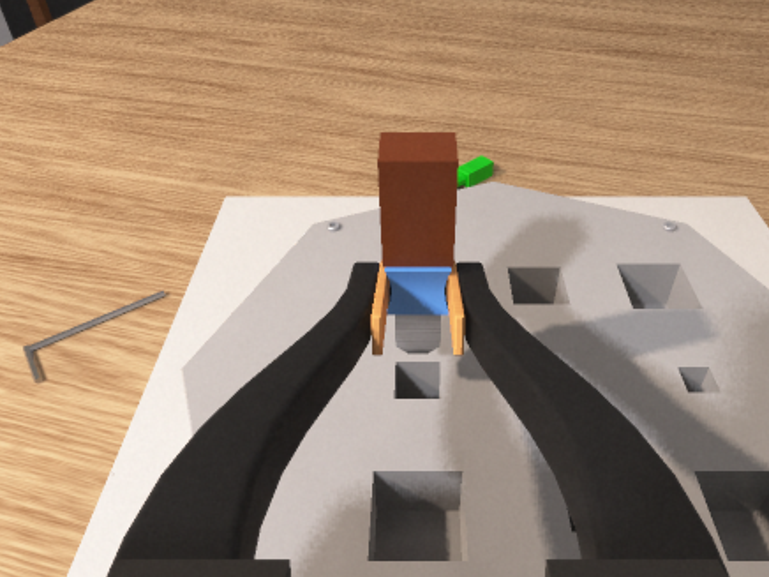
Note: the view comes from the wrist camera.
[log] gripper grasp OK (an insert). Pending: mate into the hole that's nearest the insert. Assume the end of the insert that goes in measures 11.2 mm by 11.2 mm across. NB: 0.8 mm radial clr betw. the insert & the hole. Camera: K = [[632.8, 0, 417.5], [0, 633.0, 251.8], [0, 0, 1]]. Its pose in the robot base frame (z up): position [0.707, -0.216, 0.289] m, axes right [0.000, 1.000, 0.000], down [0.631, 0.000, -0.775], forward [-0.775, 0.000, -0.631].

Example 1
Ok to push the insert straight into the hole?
Yes. It's lined up and straight, so push it straight in.
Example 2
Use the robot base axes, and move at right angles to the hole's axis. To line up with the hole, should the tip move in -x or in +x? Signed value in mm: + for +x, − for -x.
0
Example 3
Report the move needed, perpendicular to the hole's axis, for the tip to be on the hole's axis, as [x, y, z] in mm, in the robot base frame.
[0.0, 0.0, 0.0]
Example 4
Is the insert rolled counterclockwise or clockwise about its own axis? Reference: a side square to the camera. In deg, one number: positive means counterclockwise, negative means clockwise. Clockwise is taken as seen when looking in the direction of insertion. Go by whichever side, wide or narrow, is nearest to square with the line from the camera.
0
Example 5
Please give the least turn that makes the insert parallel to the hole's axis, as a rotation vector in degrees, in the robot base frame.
[0, 0, 0]
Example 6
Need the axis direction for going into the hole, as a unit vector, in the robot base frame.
[0.00, 0.00, -1.00]
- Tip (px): (418, 346)
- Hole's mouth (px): (418, 379)
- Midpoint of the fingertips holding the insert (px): (418, 276)
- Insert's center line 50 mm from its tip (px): (418, 187)
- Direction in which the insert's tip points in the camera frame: [0.00, 0.78, 0.63]
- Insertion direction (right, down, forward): [0.00, 0.78, 0.63]
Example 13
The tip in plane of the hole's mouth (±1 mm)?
No
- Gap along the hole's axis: 14 mm
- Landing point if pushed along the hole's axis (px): (418, 379)
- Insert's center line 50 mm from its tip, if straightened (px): (418, 187)
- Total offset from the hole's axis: 0 mm
